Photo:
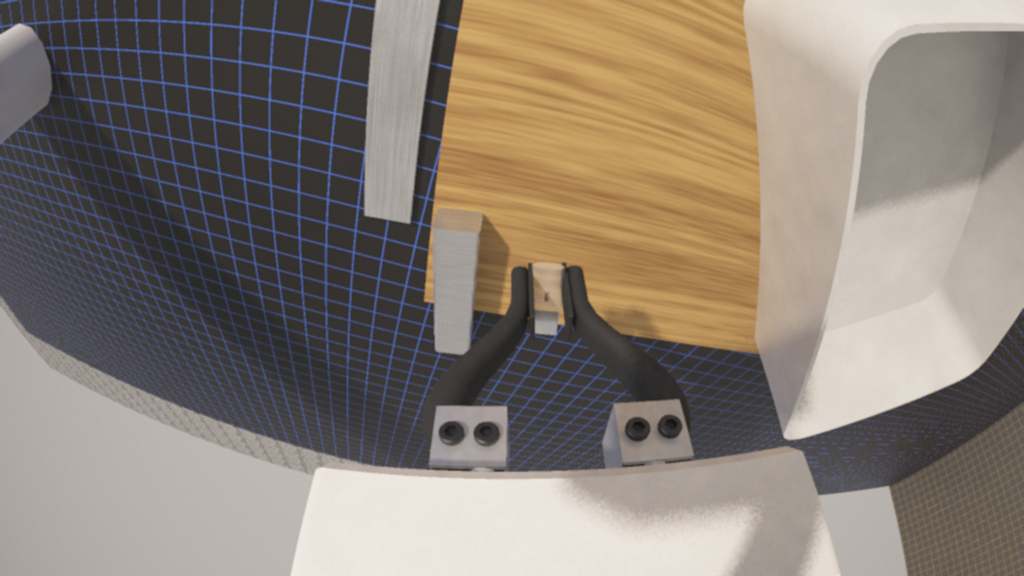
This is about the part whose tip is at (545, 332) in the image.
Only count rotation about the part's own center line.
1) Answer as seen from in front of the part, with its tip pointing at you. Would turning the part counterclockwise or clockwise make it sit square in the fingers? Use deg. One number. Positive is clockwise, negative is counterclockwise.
+8
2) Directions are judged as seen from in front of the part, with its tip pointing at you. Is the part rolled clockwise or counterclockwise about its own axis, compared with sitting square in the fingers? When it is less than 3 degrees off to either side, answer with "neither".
Counterclockwise
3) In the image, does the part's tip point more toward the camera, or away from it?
Away
